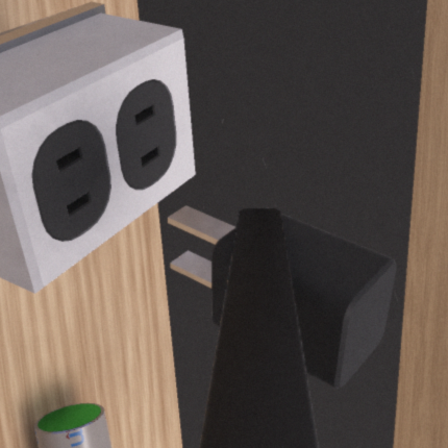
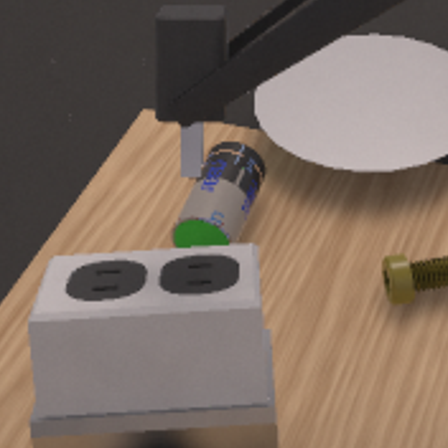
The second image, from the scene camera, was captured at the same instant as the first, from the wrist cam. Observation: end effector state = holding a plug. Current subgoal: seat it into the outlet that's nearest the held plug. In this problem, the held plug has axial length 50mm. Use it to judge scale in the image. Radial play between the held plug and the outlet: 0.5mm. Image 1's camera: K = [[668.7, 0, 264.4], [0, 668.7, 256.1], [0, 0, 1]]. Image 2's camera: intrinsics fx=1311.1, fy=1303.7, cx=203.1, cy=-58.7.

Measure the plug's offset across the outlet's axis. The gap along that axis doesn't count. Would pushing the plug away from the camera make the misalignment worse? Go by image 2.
Yes
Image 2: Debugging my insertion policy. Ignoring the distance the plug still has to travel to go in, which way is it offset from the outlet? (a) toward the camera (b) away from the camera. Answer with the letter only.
b
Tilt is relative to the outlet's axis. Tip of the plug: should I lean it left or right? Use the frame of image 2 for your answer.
Right.
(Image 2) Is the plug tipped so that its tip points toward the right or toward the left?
Its tip points toward the left.
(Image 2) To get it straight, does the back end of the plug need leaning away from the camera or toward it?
Toward the camera
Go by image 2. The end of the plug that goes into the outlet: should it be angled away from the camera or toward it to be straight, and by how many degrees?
Away from the camera, 1.6°
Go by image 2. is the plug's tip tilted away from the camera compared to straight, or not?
no
